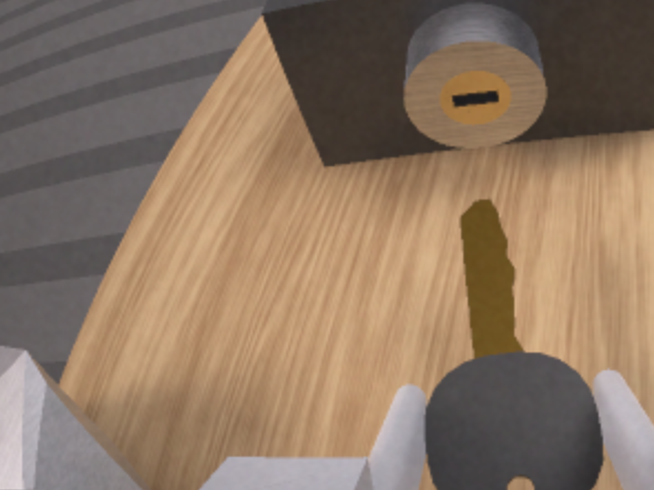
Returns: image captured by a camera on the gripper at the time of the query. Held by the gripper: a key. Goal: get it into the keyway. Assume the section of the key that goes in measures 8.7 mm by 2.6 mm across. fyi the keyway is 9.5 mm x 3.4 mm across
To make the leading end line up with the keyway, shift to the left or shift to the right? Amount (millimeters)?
0 mm

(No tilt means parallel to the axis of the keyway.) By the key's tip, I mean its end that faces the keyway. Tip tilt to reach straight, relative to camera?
6.1° away from the camera.

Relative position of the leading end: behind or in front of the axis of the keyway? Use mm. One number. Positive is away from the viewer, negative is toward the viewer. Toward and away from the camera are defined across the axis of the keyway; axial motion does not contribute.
+1

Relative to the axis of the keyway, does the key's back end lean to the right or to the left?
right

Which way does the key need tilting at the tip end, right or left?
Right
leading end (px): x=483, y=203
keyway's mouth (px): x=475, y=98
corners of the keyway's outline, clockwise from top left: x=451, y=95, x=497, y=90, x=499, y=102, x=453, y=107
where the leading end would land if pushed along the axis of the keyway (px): x=476, y=103
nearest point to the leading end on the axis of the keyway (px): x=482, y=198
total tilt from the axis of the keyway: 6.3°
